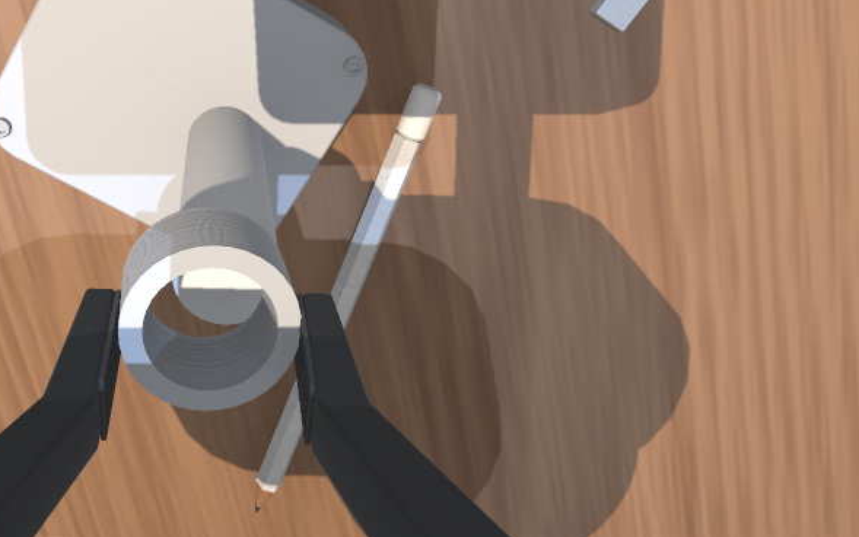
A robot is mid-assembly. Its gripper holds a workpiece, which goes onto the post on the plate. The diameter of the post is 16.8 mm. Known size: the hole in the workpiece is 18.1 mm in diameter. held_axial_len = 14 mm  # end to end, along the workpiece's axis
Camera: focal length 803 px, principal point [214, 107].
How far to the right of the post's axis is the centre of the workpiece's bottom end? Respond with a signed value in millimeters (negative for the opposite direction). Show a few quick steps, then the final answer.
Leading end at [204, 282], post at [226, 276]
Gap along the axis ≈ 3.8 mm
Pushed straight on, it lands at [204, 270]
Its miss has a component of 22.2 px to the left
Scale that way ≈ 6.52 px/mm
Offset = 22.2 / 6.52 = 3.4 mm
Answer: -3.4
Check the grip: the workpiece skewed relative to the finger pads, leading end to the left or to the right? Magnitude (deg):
Left, 4°
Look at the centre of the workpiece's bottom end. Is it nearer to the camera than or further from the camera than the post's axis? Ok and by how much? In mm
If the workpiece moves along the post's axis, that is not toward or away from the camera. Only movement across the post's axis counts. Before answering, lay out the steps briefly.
Leading end at [204, 282], post at [226, 276]
Gap along the axis ≈ 3.8 mm
Pushed straight on, it lands at [204, 270]
Its miss has a component of 5.4 px nearer to the camera
Scale that way ≈ 5.88 px/mm
Offset = 5.4 / 5.88 = 0.9 mm
Answer: Nearer, 0.9 mm
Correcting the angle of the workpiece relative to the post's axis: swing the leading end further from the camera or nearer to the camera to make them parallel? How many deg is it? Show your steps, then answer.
If it were straight, the workpiece would be seen about 29° from end-on
It's seen about 27° from end-on
Its back end leans 29 - 27 = 2° nearer to the camera, so its leading end points further from the camera
Answer: Nearer, 2°
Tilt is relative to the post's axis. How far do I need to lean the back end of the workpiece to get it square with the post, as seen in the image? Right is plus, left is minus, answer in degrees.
-5°
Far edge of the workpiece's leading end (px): [204, 355]
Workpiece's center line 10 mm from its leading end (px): [208, 316]
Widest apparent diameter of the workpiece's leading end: 163 px
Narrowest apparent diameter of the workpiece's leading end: 148 px
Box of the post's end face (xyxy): [172, 226, 281, 324]
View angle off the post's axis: 28°
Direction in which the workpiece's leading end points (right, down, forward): [-0.07, -0.26, 0.96]
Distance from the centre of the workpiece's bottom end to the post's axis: 3.5 mm
